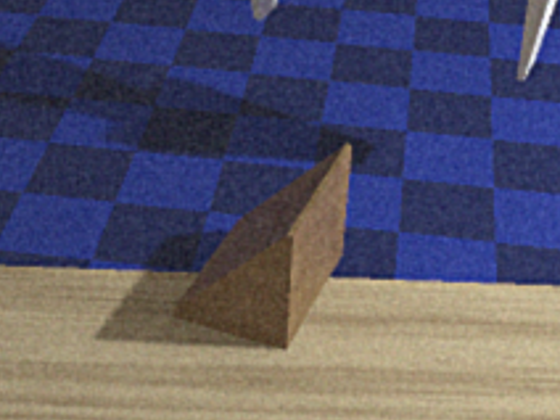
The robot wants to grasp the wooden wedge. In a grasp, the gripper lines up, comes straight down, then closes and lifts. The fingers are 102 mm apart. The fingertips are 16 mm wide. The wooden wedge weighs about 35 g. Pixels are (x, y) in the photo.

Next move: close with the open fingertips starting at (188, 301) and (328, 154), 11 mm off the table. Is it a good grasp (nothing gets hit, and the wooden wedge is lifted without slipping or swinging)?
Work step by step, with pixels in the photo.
Way in: clear.
The fingers overlap it by 16 mm from their tips.
Width at the pads: 55 mm
Once gripped, the pads press on it about 5° from head-on.
Weight: about 35 g
Center of mass: (278, 252), 14 mm horizontally from the middle of where it's gripped
The pads can hold that.
Answer: Yes
